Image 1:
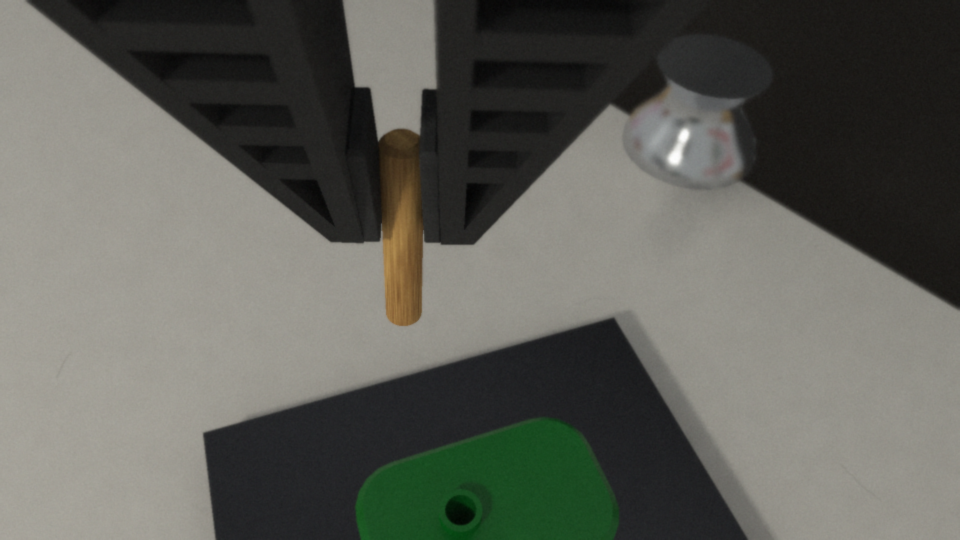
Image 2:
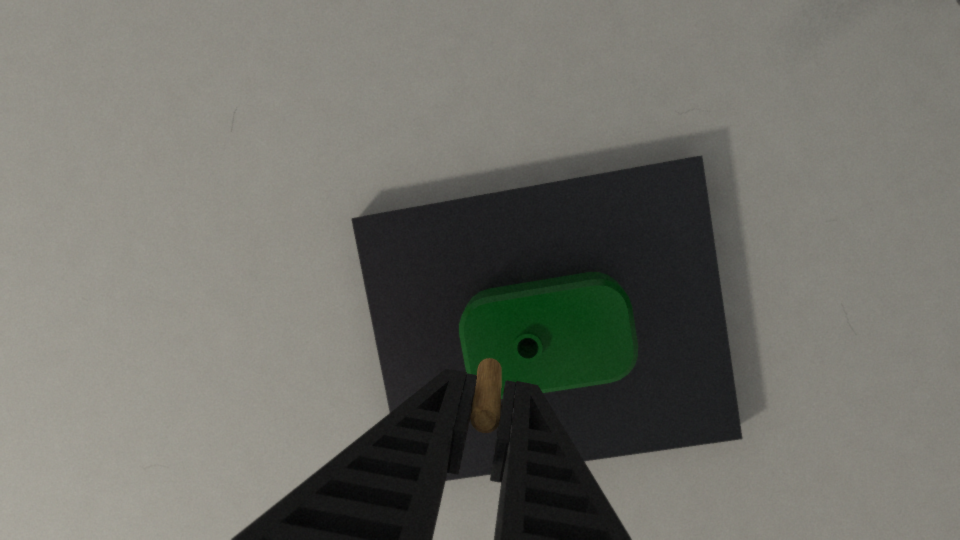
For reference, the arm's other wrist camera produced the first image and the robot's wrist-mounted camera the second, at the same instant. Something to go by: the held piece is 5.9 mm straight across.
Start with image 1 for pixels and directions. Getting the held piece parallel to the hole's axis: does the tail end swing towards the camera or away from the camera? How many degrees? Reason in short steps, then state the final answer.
If it were straight, the held piece would be seen about 37° from end-on
It's seen about 37° from end-on
Its tail end leans 37 - 37 = 0°
=> 0 deg
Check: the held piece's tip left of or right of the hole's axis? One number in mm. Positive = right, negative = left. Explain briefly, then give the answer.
Tip at (403, 314), hole at (460, 509)
Gap along the axis ≈ 61.7 mm
Pushed straight in, it lands at (414, 476)
Its miss has a component of 45.8 px left
Scale that way ≈ 4.38 px/mm
Offset = 45.8 / 4.38 = 10.5 mm
=> -10.5
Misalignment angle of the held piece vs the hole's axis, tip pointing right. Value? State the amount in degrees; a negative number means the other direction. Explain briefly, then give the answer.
Tip at (403, 314)
30 mm back along its center line: (402, 179)
If it were straight, that would be at (394, 179)
The difference has a component of 7.2 px right
At about 7.49 px/mm, that's 7.2 / 7.49 = 1.0 mm
Its tail end leans asin(1.0 / 30) = 2° that way, so its tip points left
=> -2
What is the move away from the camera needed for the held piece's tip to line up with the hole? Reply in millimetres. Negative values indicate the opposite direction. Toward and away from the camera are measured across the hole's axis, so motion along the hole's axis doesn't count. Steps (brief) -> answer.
Image 1: tip at (403, 314), hole at (460, 509)
Image 2: tip at (489, 368), hole at (527, 348)
Let g be the gap along the axis, d the offset away from image 1's camera, and s the offset to the right in image 1
s ≈ -10.4 mm
In image 1 it looks 30.1 mm out along the axis: 0.38 g + 0.92 d + 0.08 s = 30.1
In image 2 it looks 5.3 mm out along the axis: 0.24 g - 0.96 d + 0.12 s = 5.3
Solving: g = 61.0 mm, d = 8.4 mm
=> -8.4
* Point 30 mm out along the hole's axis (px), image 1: (463, 448)
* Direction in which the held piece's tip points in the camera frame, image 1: [-0.07, 0.66, 0.75]
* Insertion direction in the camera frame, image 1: [-0.04, 0.66, 0.75]
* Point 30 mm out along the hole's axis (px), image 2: (527, 372)
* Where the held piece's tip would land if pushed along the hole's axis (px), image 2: (499, 319)
